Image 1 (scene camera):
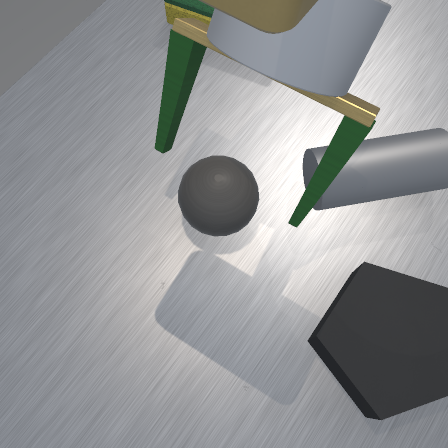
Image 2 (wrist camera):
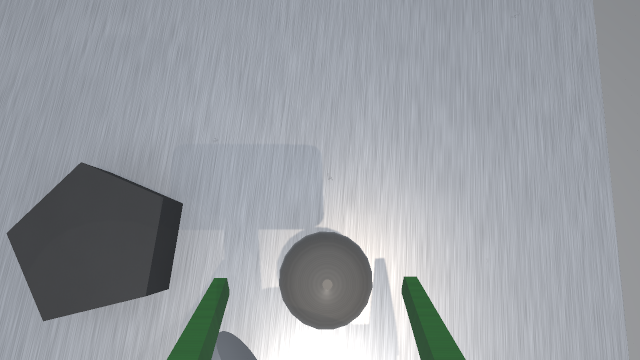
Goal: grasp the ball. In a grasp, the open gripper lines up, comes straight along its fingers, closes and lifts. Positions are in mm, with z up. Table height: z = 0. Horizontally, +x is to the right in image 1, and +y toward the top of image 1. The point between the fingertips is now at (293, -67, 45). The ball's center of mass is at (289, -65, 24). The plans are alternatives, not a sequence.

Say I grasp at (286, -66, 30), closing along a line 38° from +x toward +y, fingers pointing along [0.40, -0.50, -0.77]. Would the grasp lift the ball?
Yes

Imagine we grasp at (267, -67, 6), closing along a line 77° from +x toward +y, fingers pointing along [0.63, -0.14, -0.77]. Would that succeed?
No.

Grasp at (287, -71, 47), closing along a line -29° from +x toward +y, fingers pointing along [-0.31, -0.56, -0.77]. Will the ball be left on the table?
Yes.

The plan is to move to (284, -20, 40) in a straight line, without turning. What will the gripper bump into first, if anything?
Nothing

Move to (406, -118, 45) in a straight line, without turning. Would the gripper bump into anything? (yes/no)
yes

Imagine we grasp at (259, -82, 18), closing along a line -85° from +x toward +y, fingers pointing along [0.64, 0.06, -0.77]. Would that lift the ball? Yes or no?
No

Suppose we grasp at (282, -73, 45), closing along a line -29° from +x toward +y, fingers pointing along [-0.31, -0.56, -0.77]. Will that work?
No

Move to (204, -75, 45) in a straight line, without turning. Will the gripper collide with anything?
No.

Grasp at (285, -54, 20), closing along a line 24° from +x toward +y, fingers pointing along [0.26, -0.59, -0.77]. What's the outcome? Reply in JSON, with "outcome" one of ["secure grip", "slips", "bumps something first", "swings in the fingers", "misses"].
{"outcome": "secure grip"}

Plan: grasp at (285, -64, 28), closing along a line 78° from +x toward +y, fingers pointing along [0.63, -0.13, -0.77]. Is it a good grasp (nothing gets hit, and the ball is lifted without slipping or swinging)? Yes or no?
Yes

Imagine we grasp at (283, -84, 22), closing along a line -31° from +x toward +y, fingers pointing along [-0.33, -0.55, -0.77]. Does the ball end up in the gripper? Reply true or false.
true
